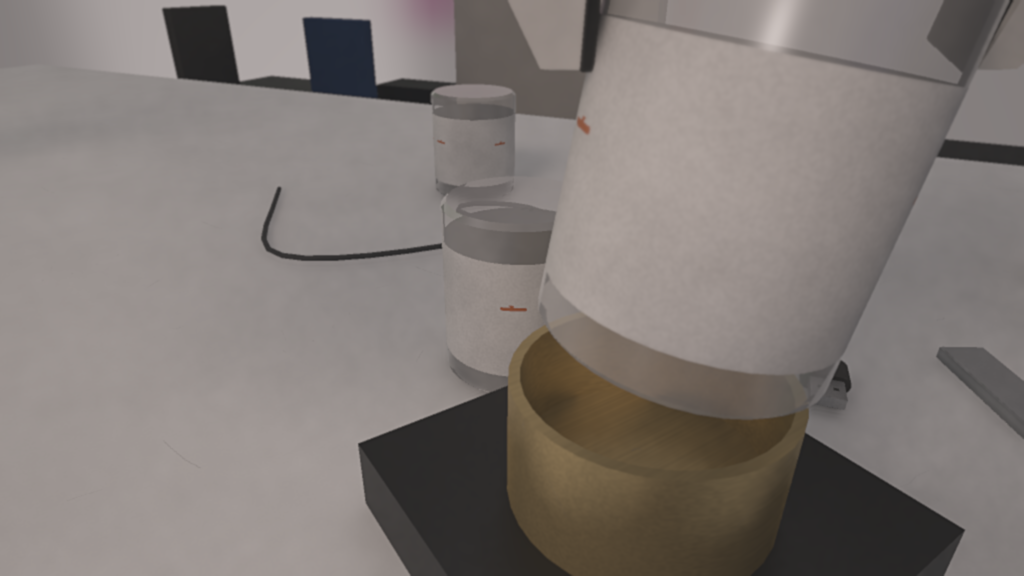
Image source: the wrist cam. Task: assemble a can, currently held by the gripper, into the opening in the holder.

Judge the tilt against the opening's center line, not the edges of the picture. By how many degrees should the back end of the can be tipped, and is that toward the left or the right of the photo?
9°, toward the left.
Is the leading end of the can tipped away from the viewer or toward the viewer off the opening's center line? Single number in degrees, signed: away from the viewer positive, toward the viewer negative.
-4
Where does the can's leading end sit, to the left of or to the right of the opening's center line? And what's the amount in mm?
right, 3.6 mm
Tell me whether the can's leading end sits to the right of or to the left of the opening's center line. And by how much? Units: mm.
right, 3.6 mm
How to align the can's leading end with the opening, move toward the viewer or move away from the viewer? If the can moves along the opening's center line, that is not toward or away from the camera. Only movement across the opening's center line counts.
away
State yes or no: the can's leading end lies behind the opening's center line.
no
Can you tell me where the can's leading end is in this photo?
(675, 335)
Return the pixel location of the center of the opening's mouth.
(652, 376)
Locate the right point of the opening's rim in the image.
(794, 399)
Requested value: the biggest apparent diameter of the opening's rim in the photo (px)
277 px
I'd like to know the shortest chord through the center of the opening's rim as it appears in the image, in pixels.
153 px
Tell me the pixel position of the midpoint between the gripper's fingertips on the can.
(766, 56)
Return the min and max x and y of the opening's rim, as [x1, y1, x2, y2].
[520, 312, 795, 470]
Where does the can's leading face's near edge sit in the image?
(669, 407)
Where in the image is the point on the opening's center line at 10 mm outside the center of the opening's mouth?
(657, 339)
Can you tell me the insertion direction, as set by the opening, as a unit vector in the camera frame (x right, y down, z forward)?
[-0.01, 0.89, 0.45]
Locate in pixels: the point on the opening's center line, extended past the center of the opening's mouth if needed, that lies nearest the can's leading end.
(663, 298)
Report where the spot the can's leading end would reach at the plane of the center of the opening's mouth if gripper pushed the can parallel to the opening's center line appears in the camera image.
(663, 419)
